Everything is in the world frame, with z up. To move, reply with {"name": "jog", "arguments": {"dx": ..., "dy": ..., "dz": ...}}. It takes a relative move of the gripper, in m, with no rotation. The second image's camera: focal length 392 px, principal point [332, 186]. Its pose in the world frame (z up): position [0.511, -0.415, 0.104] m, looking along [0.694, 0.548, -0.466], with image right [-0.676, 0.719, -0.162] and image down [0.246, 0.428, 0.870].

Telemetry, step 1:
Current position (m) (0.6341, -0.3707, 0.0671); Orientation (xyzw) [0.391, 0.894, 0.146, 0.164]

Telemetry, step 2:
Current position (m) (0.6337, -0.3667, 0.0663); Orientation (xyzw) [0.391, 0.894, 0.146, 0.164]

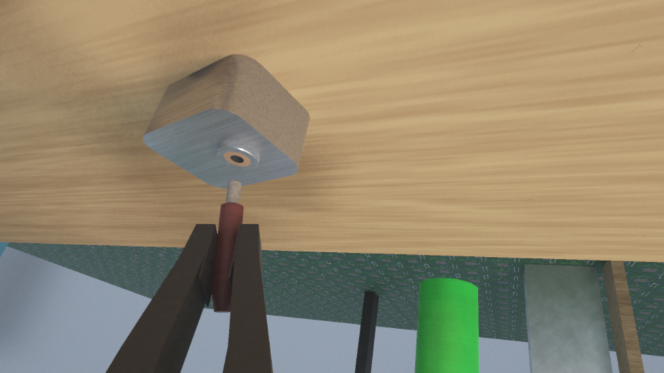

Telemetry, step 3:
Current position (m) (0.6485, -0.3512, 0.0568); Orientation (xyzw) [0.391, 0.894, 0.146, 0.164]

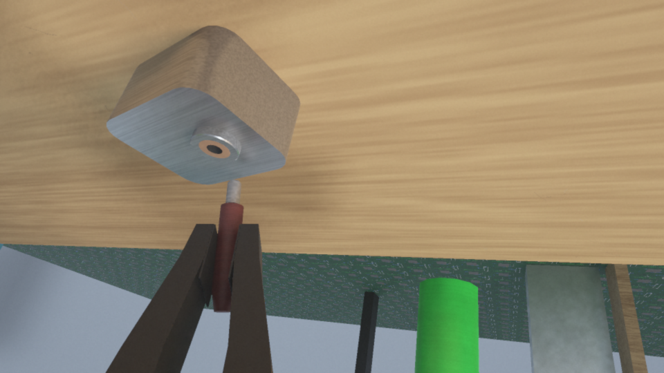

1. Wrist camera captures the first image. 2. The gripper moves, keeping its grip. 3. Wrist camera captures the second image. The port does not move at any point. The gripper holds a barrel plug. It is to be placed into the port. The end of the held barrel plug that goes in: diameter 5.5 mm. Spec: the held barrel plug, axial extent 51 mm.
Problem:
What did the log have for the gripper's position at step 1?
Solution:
(0.6341, -0.3707, 0.0671)

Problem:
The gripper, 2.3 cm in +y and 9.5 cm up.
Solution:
{"name": "jog", "arguments": {"dx": 0.0000, "dy": 0.0230, "dz": 0.0950}}
